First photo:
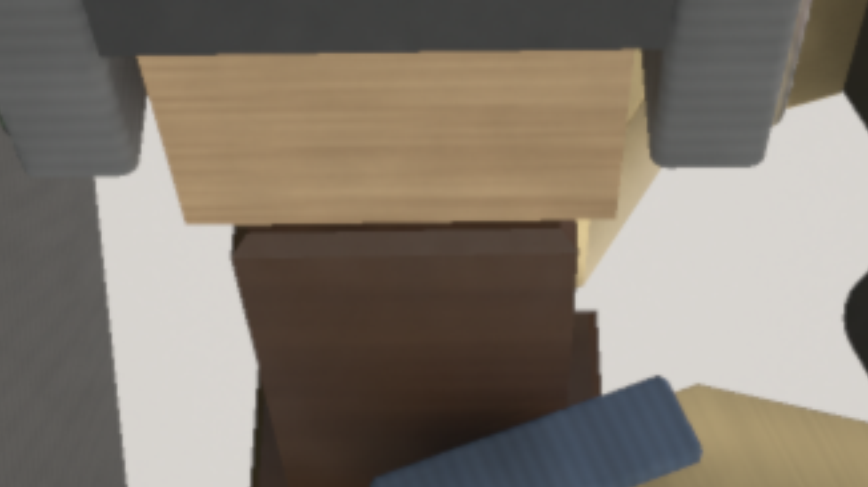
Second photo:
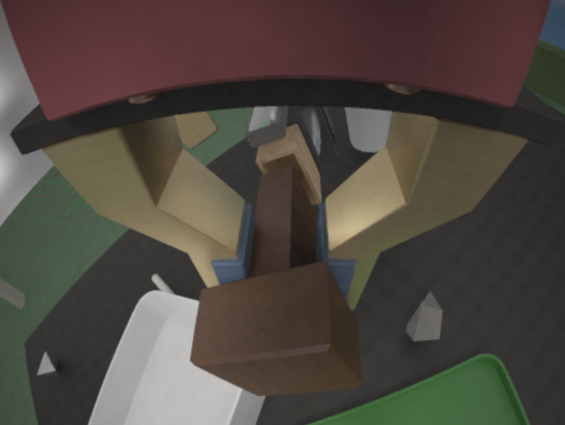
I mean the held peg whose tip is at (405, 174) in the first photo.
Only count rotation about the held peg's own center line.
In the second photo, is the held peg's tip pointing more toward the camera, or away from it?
Away
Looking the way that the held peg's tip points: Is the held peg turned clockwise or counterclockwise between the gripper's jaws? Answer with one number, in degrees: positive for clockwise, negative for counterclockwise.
-21
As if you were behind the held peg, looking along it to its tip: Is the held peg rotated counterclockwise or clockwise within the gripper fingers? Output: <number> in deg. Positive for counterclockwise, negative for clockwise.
+21
